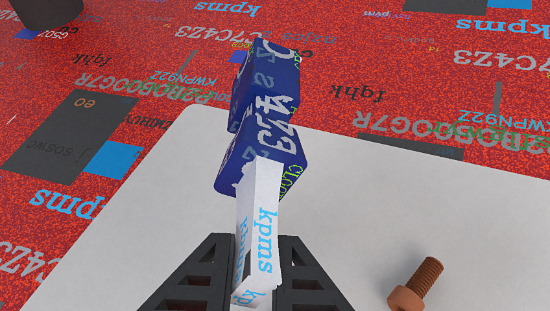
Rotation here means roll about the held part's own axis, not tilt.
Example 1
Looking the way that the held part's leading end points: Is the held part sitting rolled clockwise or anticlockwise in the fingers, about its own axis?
clockwise
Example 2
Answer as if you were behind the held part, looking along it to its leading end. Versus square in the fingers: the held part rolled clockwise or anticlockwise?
clockwise
